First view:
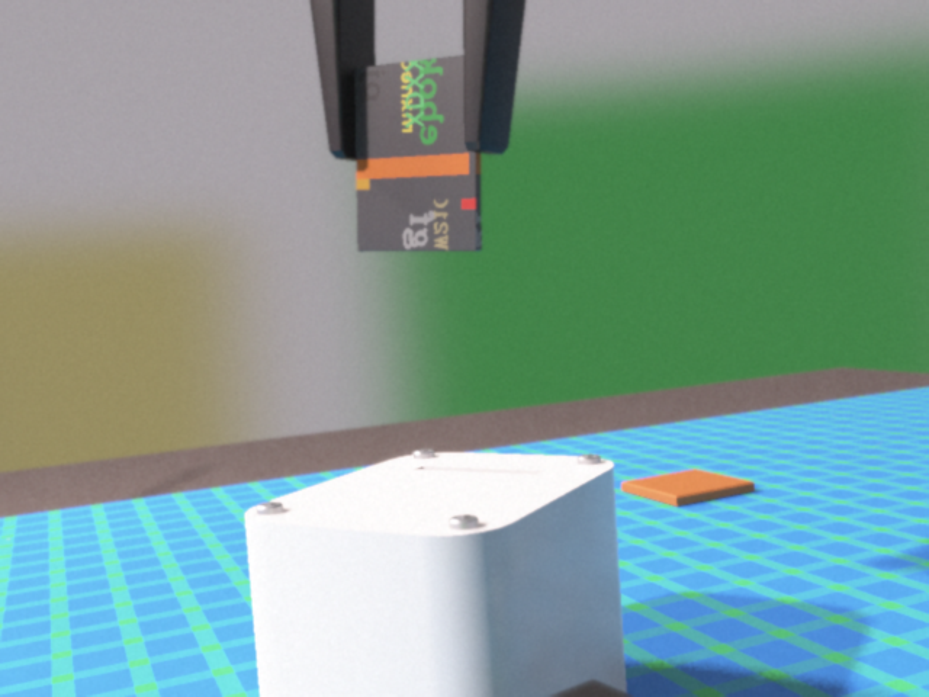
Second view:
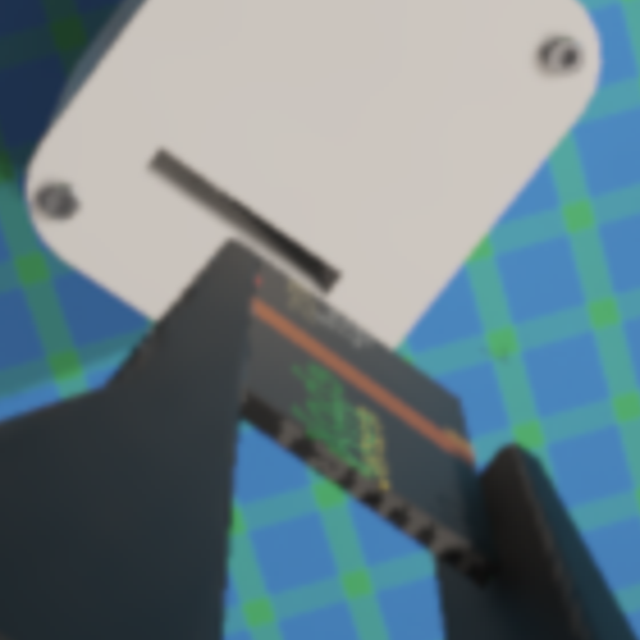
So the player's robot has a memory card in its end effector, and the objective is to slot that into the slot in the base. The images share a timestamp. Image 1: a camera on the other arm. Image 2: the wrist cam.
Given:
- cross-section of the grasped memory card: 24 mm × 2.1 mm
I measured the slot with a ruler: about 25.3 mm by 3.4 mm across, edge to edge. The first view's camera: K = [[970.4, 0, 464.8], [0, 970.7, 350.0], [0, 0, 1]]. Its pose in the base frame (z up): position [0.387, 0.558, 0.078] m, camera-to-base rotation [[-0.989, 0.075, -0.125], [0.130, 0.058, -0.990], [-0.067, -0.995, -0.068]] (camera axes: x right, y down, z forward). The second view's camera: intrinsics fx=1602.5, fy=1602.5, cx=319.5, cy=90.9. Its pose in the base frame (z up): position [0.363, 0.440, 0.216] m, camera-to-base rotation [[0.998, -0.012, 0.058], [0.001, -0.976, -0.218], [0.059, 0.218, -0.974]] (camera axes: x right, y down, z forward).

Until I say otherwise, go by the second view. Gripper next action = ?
Swing the memory card's tail end 3 deg to the right and 3 deg away from the viewer, pivoting on its leading end. Move the memory card 8 mm to the left and 2 mm away from the viewer. Then guide it straight in.
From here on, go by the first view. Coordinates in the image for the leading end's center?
[417, 251]
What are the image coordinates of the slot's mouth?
[476, 470]
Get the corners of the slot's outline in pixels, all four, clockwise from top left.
[412, 469], [422, 465], [545, 470], [536, 474]
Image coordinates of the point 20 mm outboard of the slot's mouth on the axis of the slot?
[469, 359]
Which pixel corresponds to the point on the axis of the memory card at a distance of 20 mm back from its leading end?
[416, 133]
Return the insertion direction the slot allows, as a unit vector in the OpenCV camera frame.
[0.07, 1.00, 0.07]
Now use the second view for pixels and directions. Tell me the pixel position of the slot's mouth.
[244, 222]
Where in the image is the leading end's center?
[343, 328]
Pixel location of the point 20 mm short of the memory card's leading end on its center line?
[348, 413]
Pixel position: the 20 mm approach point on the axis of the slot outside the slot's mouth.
[247, 282]
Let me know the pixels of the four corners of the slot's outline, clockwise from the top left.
[160, 145], [344, 274], [326, 297], [142, 170]
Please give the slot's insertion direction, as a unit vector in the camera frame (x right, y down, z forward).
[-0.06, -0.22, 0.97]
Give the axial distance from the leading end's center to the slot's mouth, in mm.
40
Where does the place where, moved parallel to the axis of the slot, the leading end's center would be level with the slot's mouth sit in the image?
[317, 199]
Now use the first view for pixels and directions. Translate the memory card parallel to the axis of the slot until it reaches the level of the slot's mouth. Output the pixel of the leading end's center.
[433, 477]
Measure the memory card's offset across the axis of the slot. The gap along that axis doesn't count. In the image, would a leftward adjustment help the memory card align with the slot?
No
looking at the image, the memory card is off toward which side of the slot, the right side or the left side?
the left side
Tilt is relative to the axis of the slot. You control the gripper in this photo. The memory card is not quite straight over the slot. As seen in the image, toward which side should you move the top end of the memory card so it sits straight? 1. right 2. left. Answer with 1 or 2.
2
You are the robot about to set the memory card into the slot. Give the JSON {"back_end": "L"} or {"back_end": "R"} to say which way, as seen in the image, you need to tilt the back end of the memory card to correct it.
{"back_end": "L"}
